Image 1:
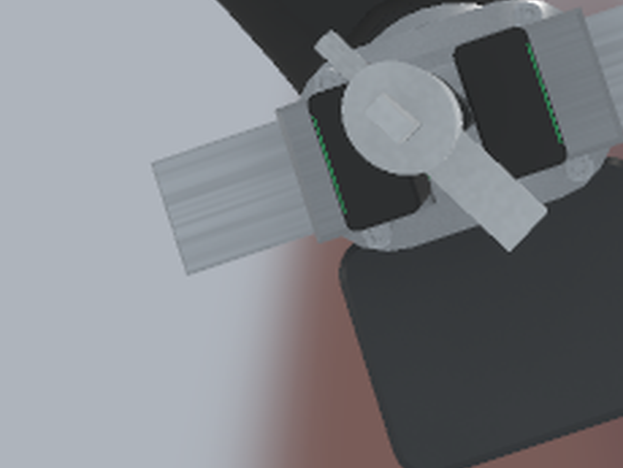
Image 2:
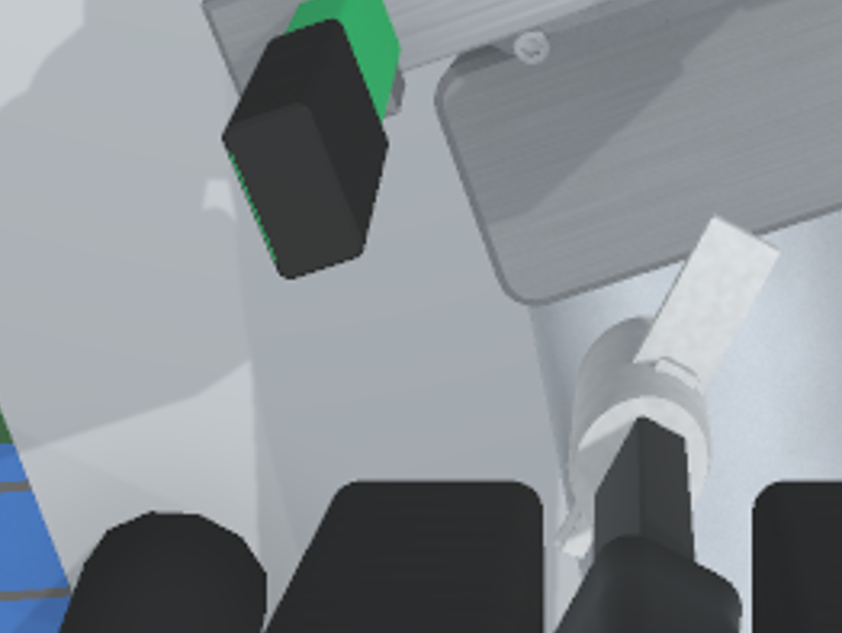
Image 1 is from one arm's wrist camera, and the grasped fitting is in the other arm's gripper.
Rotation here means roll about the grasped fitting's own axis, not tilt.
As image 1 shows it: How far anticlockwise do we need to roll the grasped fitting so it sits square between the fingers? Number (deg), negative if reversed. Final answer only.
-28

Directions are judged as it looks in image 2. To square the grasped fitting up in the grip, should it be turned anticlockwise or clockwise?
anticlockwise

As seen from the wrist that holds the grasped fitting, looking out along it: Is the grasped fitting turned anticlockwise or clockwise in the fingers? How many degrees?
28° clockwise

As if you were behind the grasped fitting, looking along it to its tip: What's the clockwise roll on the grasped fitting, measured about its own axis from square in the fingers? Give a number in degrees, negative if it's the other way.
+28
